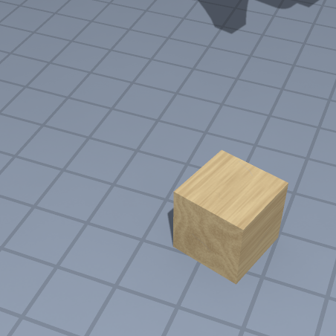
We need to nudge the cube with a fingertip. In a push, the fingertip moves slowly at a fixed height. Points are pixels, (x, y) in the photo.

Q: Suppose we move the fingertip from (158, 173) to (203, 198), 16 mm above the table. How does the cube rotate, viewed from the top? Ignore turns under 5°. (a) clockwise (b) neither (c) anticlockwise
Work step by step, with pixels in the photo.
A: In the photo, it goes mostly right.
The center of mass is at (228, 215). Projected to the push's height, it's at (229, 211).
The push's line passes through the center of mass.
Pushing right, through the center of mass, slides it with almost no turn.
Answer: b
